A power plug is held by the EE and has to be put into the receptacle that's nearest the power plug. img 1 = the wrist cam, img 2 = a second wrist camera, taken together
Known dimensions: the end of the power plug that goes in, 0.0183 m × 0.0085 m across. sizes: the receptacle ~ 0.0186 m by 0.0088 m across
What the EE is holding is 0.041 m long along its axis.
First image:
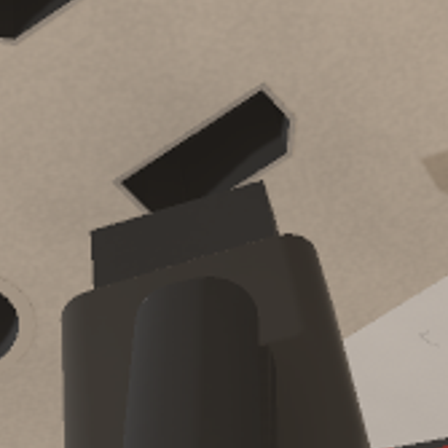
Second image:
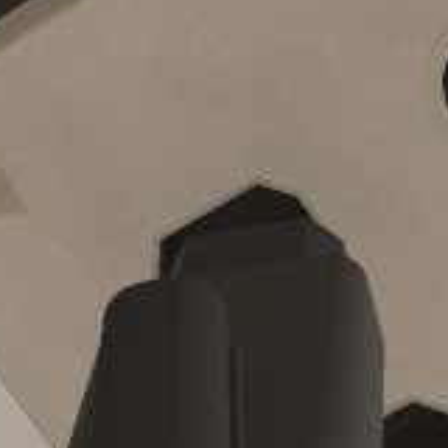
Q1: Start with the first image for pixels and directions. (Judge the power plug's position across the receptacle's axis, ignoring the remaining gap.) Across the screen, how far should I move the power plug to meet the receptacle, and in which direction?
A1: 4.1 mm to the right
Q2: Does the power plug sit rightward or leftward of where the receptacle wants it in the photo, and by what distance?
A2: Leftward, 4.1 mm
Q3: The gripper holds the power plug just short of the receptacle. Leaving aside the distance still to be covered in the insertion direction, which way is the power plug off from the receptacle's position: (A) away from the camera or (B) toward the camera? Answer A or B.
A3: A
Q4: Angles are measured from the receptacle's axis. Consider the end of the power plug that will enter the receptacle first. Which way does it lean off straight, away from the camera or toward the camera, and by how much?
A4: Away from the camera, 3°
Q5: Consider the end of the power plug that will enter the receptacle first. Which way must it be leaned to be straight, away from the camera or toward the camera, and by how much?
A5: Toward the camera, 3°
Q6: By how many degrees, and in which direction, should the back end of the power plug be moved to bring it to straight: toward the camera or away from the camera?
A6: 3°, away from the camera
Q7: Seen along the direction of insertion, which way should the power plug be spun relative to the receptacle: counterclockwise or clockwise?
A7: It should be spun counterclockwise.
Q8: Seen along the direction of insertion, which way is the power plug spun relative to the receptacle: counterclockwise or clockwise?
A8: It's spun clockwise.
